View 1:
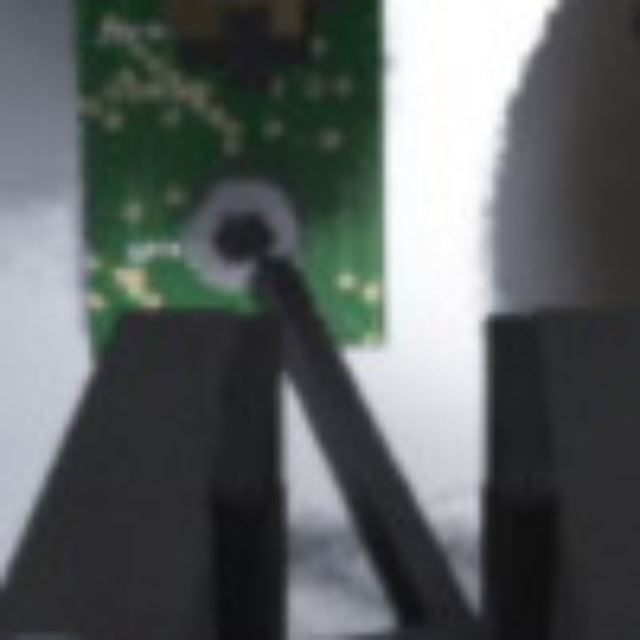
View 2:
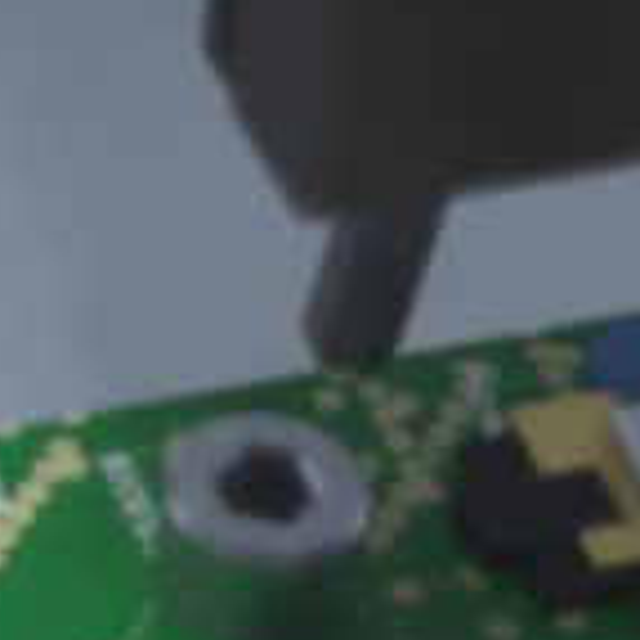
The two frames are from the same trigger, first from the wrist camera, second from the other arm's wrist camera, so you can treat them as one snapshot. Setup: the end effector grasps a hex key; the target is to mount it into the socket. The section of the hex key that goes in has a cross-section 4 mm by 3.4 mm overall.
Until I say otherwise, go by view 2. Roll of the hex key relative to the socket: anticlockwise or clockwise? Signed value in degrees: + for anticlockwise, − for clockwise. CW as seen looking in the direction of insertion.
0

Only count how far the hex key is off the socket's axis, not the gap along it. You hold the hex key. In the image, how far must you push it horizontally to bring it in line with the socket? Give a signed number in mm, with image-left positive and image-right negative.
+2.2 mm

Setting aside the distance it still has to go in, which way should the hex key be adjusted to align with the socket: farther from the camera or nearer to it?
Farther

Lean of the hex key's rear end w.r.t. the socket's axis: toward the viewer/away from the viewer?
Toward

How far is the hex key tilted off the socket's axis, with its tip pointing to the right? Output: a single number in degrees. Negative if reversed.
-5
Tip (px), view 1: [273, 277]
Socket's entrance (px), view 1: [243, 239]
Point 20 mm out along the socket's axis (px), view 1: [251, 375]
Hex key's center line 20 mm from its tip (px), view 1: [343, 424]
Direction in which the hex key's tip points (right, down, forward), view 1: [-0.25, -0.33, 0.91]
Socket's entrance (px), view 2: [266, 482]
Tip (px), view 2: [347, 342]
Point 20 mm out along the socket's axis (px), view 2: [332, 114]
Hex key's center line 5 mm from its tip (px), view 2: [373, 265]
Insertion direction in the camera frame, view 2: [-0.01, 0.68, 0.73]
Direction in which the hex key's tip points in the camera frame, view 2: [-0.05, 0.55, 0.83]
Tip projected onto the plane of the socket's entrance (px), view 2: [316, 506]
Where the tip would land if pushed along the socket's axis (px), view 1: [268, 219]

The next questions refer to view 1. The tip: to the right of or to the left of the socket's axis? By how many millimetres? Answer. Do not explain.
1.8 mm right

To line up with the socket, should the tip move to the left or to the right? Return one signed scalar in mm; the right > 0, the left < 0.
-1.8

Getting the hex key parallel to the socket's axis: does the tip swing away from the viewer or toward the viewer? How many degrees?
0°
